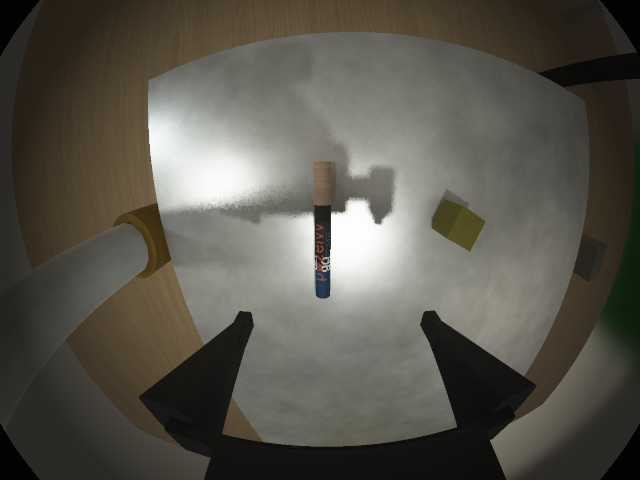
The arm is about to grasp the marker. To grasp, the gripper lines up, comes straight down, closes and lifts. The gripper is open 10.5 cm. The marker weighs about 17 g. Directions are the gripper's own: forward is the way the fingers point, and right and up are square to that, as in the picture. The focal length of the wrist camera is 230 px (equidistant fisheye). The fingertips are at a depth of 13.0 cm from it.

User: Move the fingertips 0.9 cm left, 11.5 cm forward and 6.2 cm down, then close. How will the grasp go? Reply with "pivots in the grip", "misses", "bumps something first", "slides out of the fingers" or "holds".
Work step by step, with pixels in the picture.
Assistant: Open fingertips: [278, 299] and [368, 300]
Their height above the table: 0.2 cm
Way in: clear.
Between the pads: nothing. They close 0.8 cm to the side of it.
Answer: misses
